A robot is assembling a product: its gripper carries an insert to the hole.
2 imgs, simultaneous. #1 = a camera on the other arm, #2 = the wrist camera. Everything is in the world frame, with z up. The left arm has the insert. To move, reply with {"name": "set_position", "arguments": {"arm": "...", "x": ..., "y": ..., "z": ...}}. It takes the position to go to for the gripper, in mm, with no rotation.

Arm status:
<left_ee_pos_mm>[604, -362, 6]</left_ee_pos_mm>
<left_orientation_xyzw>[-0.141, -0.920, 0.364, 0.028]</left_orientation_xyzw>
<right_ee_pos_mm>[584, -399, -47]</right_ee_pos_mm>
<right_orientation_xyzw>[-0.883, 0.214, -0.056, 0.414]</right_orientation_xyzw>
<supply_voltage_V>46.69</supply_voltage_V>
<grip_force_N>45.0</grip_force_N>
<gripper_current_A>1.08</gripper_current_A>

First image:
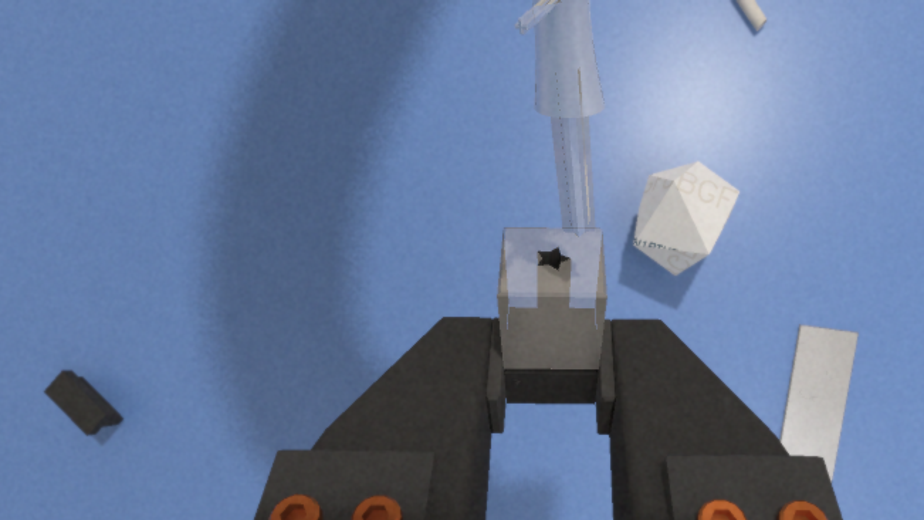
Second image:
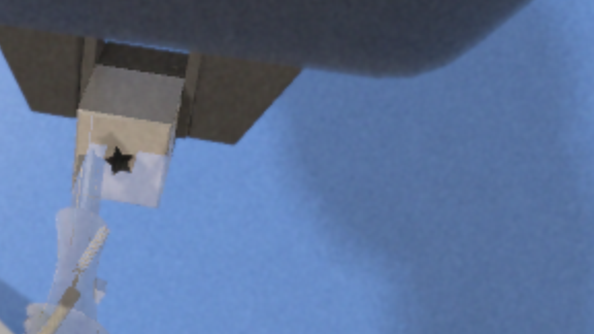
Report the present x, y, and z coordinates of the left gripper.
[604, -362, 6]
